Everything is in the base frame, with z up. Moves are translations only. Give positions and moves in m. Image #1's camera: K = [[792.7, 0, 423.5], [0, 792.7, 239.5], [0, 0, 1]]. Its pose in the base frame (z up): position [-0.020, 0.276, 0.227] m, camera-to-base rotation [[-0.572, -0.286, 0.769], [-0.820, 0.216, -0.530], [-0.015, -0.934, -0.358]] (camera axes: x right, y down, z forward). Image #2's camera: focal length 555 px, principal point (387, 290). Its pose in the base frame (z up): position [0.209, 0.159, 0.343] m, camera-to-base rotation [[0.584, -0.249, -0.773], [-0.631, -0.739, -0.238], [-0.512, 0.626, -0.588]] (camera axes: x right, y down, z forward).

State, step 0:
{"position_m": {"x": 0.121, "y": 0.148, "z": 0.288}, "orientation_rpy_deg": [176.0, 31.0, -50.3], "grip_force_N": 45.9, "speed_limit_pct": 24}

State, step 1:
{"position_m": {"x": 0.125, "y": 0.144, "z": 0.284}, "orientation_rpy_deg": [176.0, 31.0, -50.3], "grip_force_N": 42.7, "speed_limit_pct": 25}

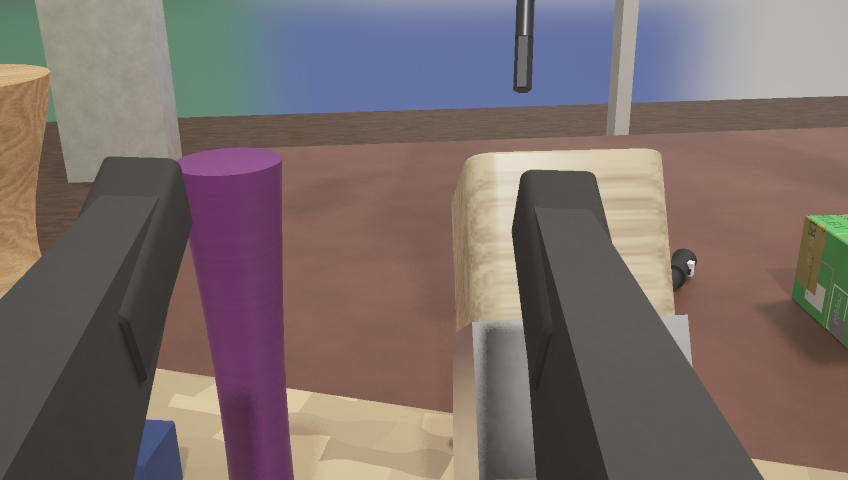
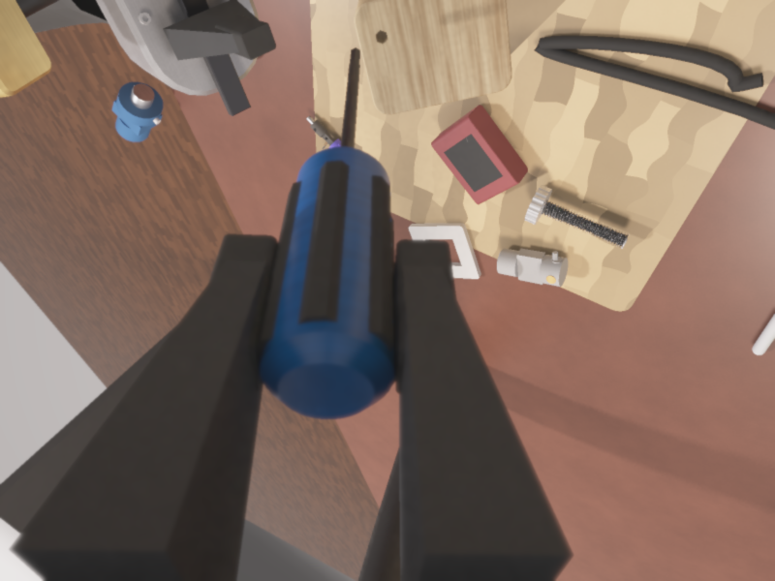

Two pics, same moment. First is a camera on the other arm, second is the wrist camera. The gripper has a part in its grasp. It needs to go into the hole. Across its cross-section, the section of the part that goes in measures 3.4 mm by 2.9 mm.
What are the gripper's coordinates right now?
{"x": 0.125, "y": 0.144, "z": 0.284}

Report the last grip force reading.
42.7 N

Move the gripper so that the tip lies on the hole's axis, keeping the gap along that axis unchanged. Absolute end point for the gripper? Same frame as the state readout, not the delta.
{"x": 0.131, "y": 0.140, "z": 0.280}
